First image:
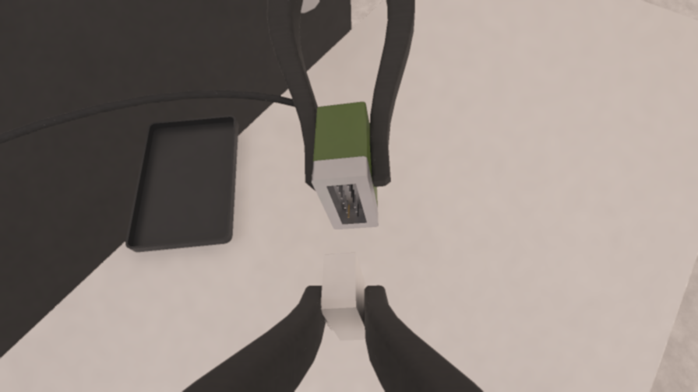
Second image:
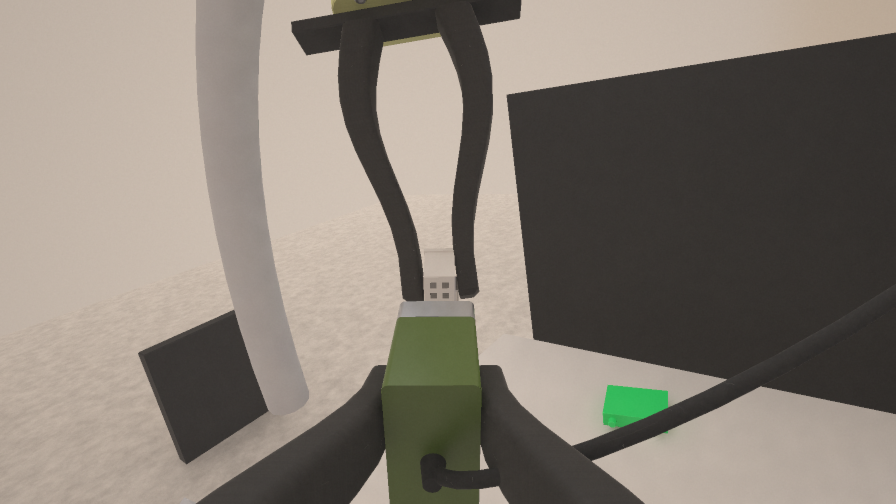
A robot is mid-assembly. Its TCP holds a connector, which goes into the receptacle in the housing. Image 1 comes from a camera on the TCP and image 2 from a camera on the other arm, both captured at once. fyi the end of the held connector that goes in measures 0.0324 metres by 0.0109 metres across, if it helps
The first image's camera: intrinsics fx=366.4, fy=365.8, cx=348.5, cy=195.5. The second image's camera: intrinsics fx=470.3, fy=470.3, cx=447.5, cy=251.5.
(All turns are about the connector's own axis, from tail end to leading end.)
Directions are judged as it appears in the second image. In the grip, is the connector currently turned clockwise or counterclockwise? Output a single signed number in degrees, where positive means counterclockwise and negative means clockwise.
-8
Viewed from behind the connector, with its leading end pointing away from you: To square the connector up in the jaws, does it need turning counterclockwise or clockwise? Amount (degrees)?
Clockwise, 8 degrees
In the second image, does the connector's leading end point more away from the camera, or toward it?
Toward
